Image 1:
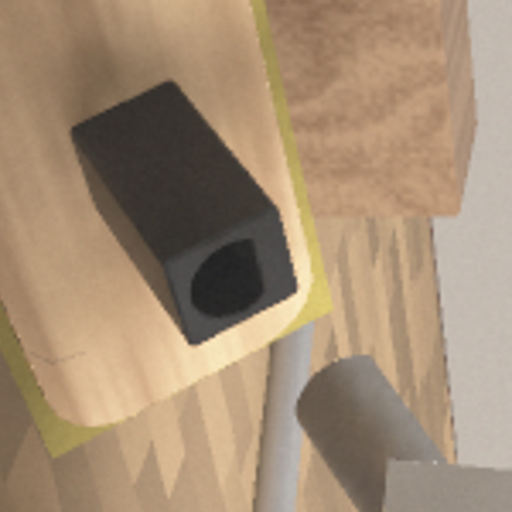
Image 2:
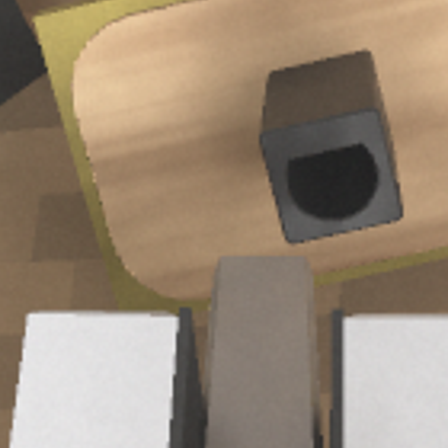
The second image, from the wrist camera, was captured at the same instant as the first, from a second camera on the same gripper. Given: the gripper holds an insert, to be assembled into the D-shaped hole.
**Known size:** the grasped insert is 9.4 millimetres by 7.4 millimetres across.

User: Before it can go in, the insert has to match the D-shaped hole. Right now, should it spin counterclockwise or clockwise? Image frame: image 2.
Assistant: counterclockwise
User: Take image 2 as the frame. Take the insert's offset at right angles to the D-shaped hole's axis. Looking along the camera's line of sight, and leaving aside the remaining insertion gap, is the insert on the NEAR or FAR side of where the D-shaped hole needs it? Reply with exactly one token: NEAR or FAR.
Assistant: FAR
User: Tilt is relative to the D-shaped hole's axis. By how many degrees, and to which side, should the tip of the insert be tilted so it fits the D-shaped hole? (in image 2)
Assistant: 2° to the right
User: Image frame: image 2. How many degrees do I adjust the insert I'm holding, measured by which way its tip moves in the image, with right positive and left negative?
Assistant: 2°
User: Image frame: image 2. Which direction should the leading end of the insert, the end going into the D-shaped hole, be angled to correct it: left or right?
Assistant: right
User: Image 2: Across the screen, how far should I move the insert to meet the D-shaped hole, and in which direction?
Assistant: 7 mm to the right
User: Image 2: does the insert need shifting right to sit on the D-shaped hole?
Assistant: yes
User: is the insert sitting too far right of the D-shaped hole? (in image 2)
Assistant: no
